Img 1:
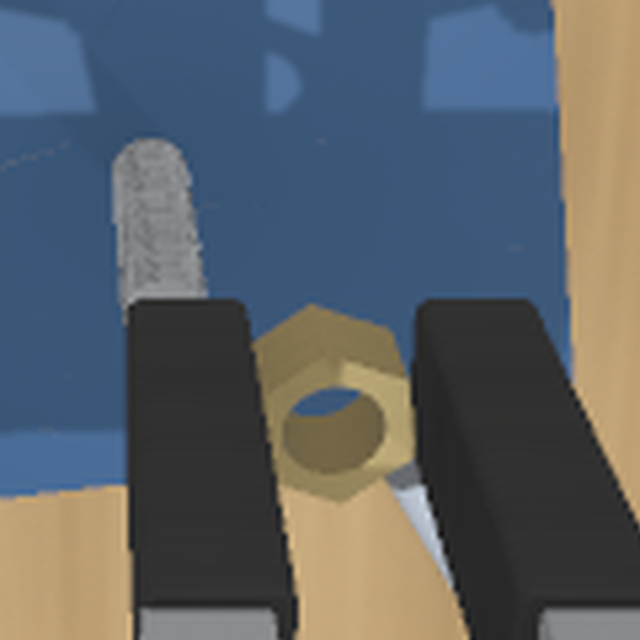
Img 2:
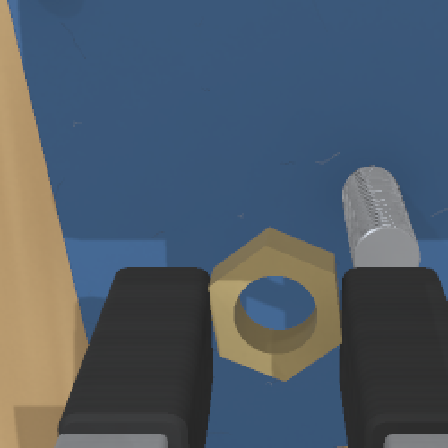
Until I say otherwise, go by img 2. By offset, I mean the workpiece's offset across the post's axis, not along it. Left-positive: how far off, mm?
12.2 mm

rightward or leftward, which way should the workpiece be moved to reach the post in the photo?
rightward

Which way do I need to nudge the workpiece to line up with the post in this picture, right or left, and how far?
Right, 12.2 mm
